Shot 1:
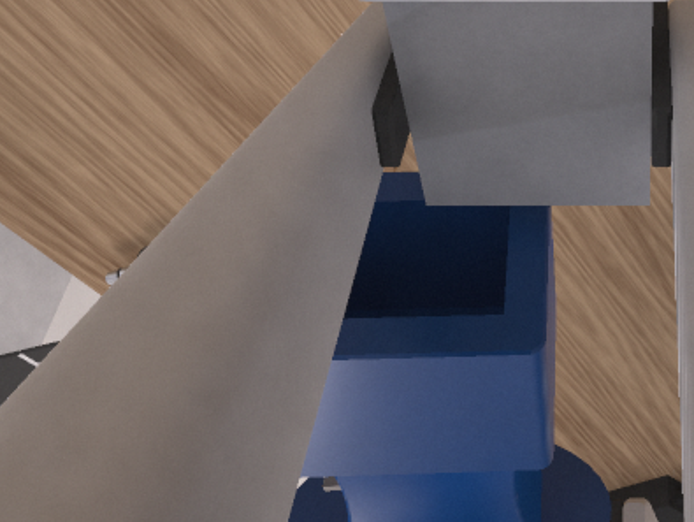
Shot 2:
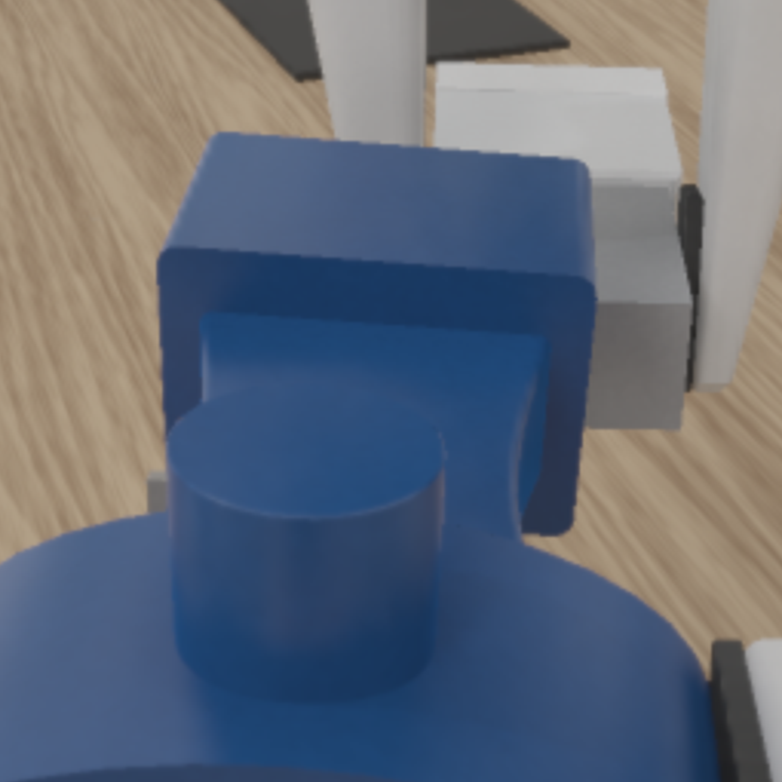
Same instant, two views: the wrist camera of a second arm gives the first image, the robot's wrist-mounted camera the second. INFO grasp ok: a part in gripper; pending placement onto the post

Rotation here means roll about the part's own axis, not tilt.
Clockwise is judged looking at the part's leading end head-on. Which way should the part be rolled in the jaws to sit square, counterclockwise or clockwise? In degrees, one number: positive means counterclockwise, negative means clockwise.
-4
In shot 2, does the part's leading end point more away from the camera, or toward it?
away
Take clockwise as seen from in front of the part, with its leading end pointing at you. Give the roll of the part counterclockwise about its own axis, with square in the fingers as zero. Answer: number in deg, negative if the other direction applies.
4
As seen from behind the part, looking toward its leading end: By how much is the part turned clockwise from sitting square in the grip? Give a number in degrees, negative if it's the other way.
4
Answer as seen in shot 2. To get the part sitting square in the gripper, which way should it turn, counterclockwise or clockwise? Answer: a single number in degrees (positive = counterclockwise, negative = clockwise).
4
